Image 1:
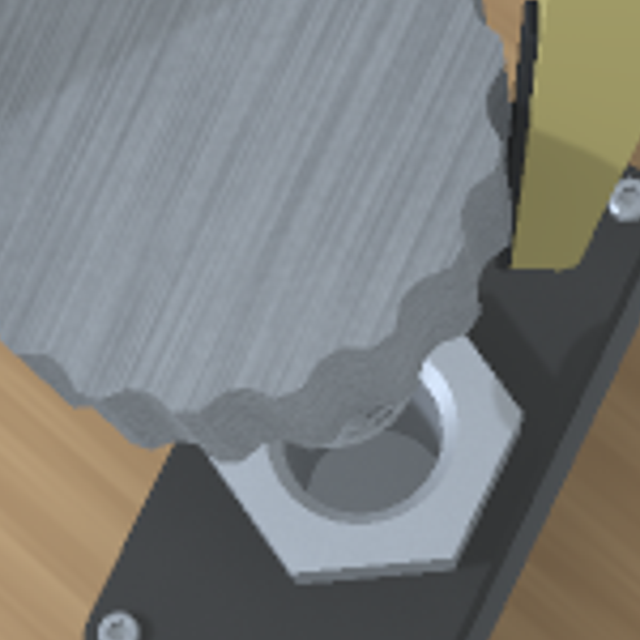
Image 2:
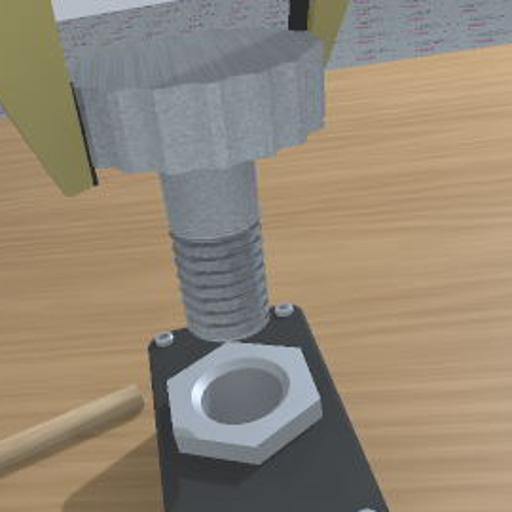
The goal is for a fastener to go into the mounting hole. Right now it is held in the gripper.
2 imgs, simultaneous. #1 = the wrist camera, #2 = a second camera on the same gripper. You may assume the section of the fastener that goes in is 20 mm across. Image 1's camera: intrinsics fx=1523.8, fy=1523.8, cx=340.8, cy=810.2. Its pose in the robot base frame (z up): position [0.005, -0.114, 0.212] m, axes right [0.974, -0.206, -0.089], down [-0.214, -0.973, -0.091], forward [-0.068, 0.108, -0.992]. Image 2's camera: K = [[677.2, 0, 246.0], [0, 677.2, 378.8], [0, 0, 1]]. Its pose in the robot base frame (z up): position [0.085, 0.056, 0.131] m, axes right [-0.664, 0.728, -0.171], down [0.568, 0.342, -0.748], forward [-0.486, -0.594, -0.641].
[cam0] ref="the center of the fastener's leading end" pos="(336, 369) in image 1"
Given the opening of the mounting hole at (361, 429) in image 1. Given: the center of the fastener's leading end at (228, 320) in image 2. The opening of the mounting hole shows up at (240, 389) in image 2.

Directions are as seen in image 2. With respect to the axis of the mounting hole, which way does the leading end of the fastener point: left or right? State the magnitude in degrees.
Left, 4.3°
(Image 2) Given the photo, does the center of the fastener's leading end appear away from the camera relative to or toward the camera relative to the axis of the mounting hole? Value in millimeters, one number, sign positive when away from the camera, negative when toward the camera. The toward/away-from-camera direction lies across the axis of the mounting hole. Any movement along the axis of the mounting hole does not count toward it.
1
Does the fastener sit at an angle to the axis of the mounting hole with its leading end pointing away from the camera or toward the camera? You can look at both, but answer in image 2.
Toward
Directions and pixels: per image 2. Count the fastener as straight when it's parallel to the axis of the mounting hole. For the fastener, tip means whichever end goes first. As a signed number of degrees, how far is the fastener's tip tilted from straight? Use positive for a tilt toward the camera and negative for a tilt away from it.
+3.5°
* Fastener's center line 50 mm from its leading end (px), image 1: (225, 158)
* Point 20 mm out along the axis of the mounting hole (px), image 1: (348, 371)
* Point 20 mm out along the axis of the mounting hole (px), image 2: (224, 325)
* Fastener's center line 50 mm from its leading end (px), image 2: (196, 93)
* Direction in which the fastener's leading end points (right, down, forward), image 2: [0.11, 0.80, 0.59]
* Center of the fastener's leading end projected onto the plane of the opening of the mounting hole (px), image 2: (244, 386)
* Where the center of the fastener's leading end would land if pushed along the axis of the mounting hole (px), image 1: (351, 429)
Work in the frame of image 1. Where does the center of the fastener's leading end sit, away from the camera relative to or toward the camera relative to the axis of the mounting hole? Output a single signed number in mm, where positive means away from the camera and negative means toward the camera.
0
